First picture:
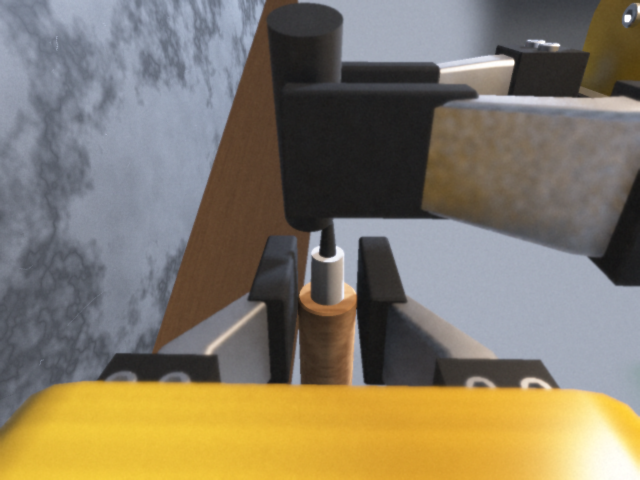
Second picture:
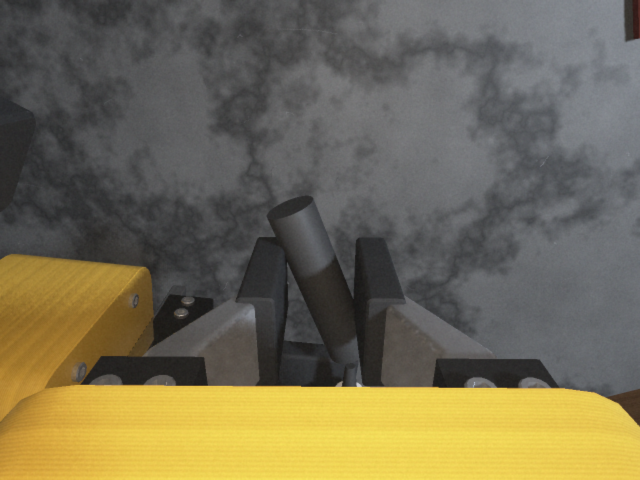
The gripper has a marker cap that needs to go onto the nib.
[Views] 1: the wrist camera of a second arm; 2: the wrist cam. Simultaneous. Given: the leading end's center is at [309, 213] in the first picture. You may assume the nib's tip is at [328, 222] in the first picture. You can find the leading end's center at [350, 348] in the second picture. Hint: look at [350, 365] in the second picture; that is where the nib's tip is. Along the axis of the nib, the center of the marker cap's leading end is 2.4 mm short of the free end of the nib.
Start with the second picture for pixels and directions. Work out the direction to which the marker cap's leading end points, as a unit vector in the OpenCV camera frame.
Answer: [0.35, 0.85, 0.39]
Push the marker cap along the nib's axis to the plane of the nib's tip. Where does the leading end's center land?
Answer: [349, 355]
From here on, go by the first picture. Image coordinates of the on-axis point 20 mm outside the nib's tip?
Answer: [328, 150]
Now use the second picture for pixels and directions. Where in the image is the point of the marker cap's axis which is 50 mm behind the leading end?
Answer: [290, 208]
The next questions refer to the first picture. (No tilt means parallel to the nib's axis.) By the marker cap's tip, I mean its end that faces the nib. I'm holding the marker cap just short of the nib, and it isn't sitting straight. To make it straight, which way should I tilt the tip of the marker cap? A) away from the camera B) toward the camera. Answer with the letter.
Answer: B
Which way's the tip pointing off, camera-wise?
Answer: Away from the camera.
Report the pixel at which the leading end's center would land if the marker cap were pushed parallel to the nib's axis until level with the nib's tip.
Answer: [309, 221]
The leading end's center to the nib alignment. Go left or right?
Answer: right
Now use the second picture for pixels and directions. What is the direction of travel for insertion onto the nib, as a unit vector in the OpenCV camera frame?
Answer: [-0.01, 0.91, 0.41]
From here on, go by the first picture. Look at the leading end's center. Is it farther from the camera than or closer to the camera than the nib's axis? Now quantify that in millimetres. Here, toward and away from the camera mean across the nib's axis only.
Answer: farther, 0.3 mm
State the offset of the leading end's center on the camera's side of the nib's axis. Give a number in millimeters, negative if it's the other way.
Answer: -0.3
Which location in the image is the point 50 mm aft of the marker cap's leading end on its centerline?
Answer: [305, 21]
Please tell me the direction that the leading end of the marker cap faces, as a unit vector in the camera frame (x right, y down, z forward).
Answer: [-0.01, 0.63, 0.78]
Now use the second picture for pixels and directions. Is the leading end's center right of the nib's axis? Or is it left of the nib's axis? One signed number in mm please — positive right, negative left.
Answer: -0.3
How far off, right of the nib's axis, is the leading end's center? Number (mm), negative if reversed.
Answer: -0.3
